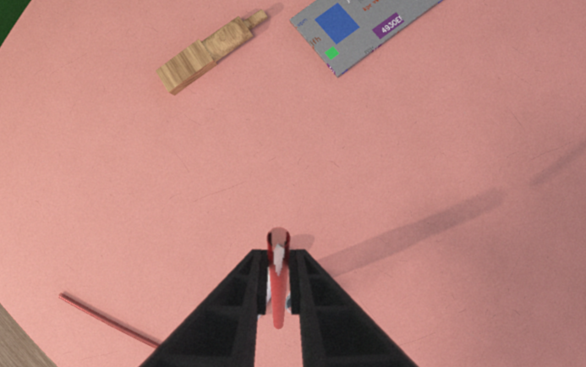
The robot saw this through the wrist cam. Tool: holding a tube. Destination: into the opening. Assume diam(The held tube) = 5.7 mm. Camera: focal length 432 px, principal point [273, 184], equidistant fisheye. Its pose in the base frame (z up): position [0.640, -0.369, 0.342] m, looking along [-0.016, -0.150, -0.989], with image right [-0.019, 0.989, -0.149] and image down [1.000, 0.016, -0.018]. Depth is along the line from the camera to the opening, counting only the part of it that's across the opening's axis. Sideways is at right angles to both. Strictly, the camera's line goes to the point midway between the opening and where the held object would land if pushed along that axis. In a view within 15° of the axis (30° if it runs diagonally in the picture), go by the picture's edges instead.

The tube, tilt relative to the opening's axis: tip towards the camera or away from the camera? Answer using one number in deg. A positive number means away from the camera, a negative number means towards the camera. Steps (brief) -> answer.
Tip at [278, 324]
50 mm back along its center line: [278, 308]
If it were straight, that would be at [262, 356]
The difference has a component of 46.3 px towards the camera
At about 2.07 px/mm, that's 46.3 / 2.07 = 22.4 mm
Its tail end leans asin(22.4 / 50) = 27° that way, so its tip points away from the camera
So: +27
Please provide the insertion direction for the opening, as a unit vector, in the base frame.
[0.00, 0.00, -1.00]
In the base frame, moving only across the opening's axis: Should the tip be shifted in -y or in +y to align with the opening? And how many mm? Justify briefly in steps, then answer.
Move right ≈ 4.6 mm, along [0.36, 0.93, 0.00]
Move away from the camera ≈ -8.9 mm, along [0.93, -0.36, 0.00]
y: 4.6 × 0.93 + -8.9 × -0.36 = 7.5 mm
So: +y, 7.5 mm
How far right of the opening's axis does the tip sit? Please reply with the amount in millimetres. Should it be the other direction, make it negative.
-4.6
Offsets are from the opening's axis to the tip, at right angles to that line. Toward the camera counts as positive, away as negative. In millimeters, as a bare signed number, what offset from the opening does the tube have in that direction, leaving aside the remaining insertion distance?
-8.9
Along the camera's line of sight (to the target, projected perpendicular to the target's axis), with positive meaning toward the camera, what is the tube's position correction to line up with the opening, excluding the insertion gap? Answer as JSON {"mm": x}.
{"mm": 8.9}
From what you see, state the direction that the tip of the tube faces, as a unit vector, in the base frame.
[0.43, -0.12, -0.89]
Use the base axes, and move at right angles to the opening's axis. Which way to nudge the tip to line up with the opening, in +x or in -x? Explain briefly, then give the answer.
Move right ≈ 4.6 mm, along [0.36, 0.93, 0.00]
Move away from the camera ≈ -8.9 mm, along [0.93, -0.36, 0.00]
x: 4.6 × 0.36 + -8.9 × 0.93 = -6.6 mm
So: -x
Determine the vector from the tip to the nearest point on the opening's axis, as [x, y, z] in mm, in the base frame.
[-6.6, 7.5, 0.0]
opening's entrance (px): [296, 304]
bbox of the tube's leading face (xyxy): [273, 319, 283, 329]
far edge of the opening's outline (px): [292, 312]
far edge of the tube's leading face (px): [276, 328]
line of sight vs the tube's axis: 8°
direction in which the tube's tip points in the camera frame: [0.01, 0.45, 0.89]
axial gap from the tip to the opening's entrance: 20.6 mm
